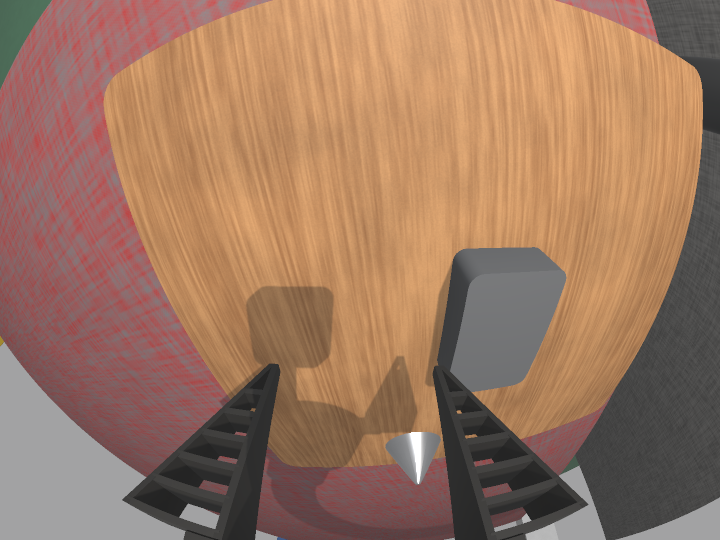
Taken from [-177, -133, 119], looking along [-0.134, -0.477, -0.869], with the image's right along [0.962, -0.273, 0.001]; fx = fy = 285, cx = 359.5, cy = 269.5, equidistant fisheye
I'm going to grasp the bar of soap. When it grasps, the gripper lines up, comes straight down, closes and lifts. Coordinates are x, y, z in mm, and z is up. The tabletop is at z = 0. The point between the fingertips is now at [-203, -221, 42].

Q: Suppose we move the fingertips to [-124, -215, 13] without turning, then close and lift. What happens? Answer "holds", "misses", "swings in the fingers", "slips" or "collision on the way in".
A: holds

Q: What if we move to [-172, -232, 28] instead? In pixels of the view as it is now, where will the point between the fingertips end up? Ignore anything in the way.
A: [428, 350]

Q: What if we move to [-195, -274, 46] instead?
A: [399, 432]
